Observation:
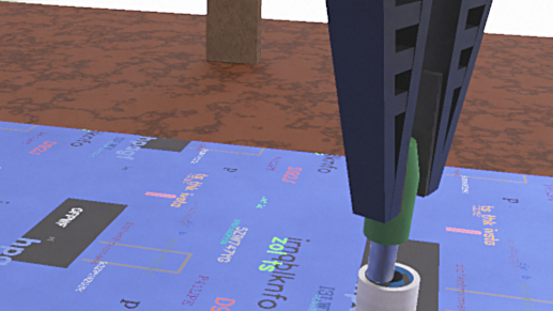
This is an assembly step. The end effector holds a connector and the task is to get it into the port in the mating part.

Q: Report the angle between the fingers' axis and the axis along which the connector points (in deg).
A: 6

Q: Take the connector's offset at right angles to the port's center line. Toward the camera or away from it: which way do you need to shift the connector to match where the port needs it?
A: Away

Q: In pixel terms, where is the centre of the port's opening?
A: [389, 275]

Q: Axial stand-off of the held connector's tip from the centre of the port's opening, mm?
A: 1.0 mm

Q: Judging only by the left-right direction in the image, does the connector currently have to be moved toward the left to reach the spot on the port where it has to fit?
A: No

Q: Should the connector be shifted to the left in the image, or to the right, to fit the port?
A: It should be shifted to the right.

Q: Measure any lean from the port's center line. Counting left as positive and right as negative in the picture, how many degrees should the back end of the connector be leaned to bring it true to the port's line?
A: 2°

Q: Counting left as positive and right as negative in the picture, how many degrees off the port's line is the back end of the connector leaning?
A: -2°

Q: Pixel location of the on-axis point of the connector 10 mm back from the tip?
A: [385, 237]

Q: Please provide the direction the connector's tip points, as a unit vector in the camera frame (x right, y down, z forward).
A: [-0.02, 0.84, 0.54]

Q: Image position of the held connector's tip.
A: [379, 278]

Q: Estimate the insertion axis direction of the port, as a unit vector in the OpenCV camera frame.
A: [-0.01, 0.89, 0.45]

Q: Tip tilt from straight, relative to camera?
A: 6° away from the camera.

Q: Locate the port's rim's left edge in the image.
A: [374, 274]

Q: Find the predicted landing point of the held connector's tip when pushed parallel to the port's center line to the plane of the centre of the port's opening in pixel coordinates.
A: [378, 282]
